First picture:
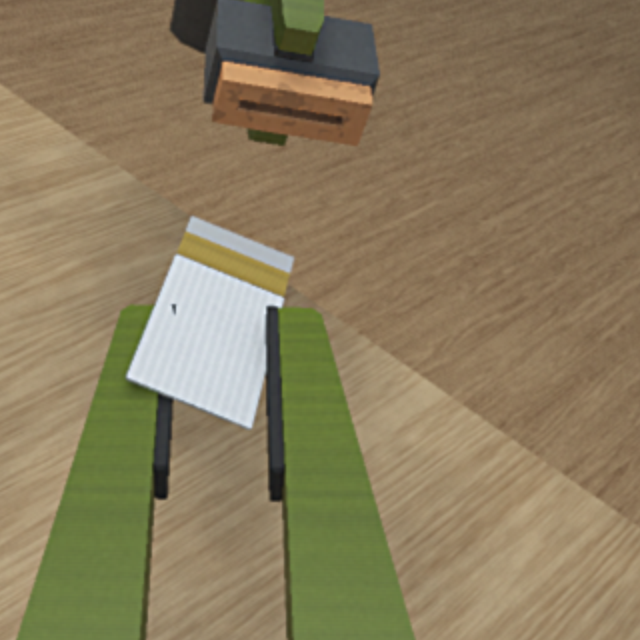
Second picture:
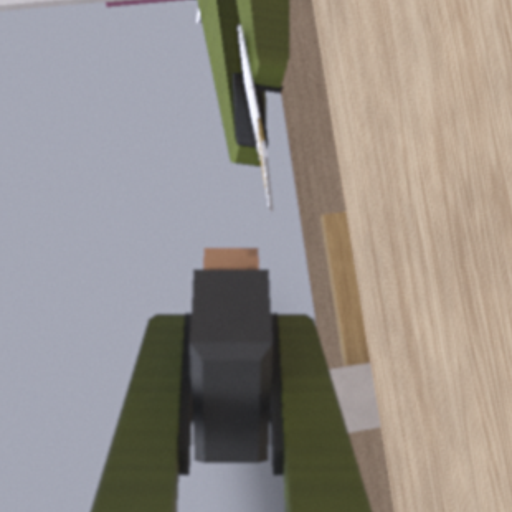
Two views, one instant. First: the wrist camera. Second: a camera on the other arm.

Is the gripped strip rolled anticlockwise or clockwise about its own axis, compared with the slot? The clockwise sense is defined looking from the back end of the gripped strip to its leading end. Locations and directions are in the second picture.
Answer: clockwise
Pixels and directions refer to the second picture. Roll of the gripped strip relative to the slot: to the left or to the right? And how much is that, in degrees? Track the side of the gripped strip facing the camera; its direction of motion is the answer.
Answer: left, 6.5 deg
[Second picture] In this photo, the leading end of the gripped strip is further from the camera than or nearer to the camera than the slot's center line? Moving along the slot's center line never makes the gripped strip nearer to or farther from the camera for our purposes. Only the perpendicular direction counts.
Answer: nearer
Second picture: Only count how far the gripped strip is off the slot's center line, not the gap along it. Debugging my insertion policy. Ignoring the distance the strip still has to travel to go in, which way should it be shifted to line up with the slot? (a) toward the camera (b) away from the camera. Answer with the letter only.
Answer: b
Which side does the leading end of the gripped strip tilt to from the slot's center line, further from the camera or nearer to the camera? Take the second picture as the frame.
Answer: further
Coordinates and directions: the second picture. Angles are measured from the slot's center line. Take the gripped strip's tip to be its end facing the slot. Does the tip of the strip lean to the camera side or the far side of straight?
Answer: It leans to the far side, by 12.6°.
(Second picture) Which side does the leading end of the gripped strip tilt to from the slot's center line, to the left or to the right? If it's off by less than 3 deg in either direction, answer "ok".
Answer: right
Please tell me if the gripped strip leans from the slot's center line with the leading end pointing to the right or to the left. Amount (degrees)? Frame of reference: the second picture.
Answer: right, 6.8 deg
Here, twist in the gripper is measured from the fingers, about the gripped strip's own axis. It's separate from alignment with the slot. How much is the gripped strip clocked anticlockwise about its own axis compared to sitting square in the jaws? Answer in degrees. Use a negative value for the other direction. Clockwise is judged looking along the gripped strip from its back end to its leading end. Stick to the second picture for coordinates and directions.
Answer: -18.2
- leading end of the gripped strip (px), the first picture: (241, 238)
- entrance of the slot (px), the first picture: (291, 113)
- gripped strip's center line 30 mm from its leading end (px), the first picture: (199, 368)
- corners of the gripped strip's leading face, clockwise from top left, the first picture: (191, 216), (293, 257), (292, 261), (190, 219)
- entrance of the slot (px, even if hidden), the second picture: (231, 301)
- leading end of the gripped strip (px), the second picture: (268, 185)
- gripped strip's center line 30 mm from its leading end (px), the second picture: (247, 76)
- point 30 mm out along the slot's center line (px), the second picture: (231, 192)
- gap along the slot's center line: 24 mm
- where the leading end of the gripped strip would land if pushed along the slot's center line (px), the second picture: (273, 272)
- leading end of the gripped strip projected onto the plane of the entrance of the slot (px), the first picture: (242, 139)
